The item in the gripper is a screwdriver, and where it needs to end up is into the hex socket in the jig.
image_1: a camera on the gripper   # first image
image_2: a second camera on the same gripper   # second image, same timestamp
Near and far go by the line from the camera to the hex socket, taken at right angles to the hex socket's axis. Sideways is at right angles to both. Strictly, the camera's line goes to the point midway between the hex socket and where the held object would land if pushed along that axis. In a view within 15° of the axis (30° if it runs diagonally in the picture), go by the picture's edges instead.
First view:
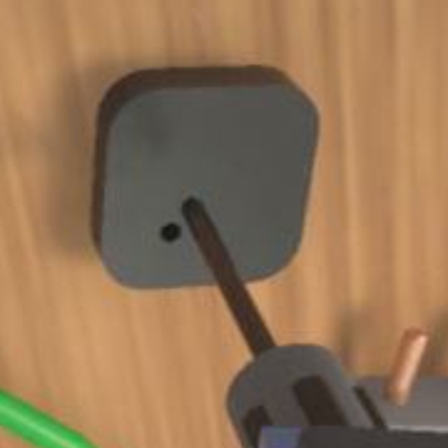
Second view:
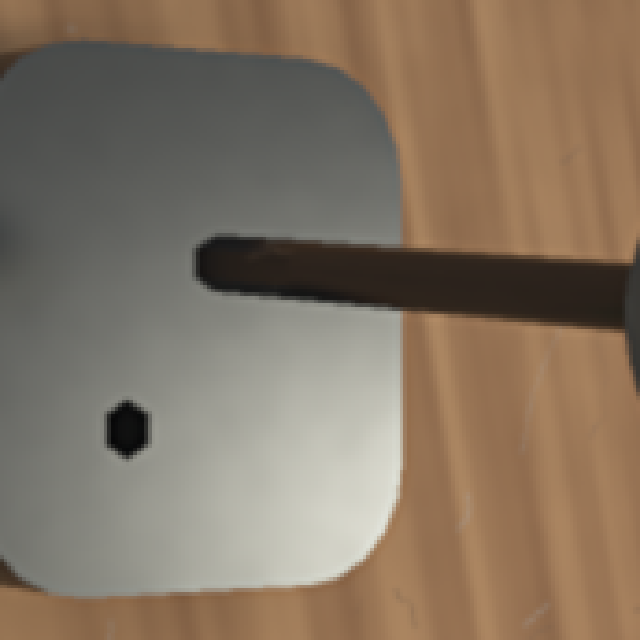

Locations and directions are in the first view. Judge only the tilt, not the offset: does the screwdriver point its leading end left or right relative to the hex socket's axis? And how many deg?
2° right
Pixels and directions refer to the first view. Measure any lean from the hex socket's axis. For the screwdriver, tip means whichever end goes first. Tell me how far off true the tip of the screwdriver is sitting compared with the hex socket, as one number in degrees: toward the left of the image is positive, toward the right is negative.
-2°
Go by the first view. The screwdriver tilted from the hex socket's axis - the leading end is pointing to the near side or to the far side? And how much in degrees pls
4° to the near side
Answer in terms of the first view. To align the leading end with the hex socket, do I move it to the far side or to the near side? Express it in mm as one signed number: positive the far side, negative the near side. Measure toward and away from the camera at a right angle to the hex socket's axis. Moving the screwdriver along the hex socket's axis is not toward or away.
9.5
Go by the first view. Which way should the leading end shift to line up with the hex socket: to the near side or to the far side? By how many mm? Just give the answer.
9.5 mm to the far side
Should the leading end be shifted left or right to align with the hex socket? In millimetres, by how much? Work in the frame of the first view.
4.9 mm left
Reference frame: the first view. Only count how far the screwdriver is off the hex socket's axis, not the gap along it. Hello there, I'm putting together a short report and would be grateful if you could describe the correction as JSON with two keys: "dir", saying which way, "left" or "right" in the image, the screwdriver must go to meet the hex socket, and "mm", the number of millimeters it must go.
{"dir": "left", "mm": 4.9}
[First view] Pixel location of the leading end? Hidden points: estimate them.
(190,205)
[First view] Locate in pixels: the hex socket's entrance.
(170,232)
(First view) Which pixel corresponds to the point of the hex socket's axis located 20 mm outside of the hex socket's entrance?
(205,295)
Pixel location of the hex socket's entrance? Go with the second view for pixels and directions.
(127,429)
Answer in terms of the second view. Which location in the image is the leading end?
(212,263)
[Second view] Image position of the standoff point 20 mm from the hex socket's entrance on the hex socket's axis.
(311,436)
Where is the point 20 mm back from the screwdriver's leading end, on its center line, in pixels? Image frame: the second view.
(420,280)
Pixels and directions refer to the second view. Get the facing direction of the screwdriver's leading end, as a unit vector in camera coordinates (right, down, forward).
[-0.54, -0.08, 0.84]
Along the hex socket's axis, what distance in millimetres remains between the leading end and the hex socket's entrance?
10.7 mm
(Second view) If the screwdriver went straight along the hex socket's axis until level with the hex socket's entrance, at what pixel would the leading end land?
(118,269)
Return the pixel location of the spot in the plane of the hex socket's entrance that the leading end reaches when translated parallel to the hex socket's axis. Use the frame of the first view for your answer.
(172,175)
